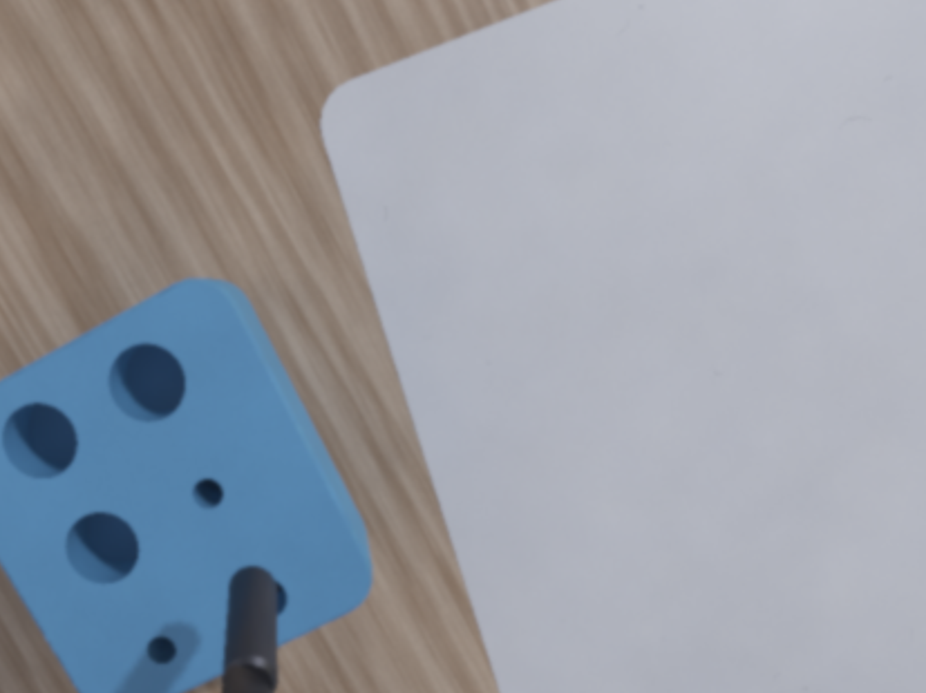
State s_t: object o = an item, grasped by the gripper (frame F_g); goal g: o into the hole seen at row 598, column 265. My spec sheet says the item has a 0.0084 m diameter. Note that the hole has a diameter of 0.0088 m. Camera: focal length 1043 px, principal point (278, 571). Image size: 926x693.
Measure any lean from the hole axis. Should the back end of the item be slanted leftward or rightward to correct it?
It should be slanted leftward.

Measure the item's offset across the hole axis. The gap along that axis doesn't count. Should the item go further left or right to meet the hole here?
right

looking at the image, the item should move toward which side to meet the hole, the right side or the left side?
the right side

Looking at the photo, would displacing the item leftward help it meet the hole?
No

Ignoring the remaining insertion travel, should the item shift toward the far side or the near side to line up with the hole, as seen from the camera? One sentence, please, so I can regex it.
It should shift toward the far side.

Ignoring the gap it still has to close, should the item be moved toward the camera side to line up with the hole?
No

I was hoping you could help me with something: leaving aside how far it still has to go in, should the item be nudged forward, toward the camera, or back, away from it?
back

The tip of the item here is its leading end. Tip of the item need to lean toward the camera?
No

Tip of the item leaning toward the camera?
Yes

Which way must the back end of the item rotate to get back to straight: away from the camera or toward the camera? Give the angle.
Toward the camera, 9°
